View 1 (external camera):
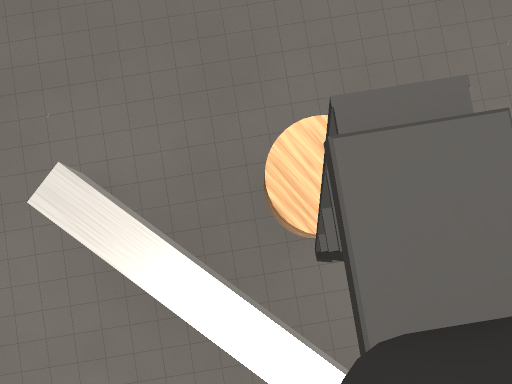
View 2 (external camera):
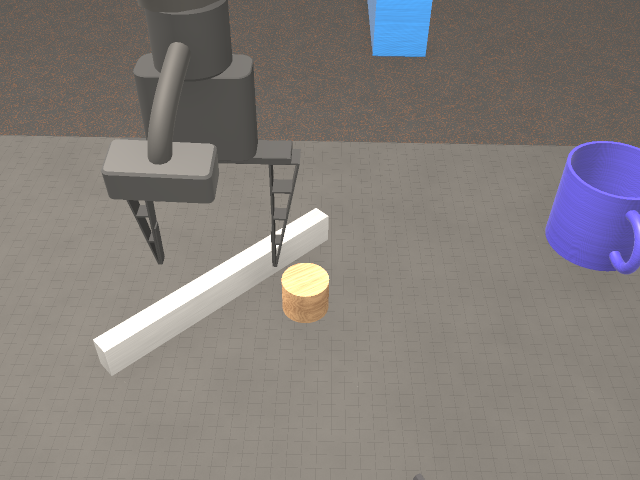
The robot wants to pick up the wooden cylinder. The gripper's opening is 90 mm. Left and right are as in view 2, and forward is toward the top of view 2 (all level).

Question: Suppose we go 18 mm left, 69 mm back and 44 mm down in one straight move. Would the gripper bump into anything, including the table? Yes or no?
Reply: Yes
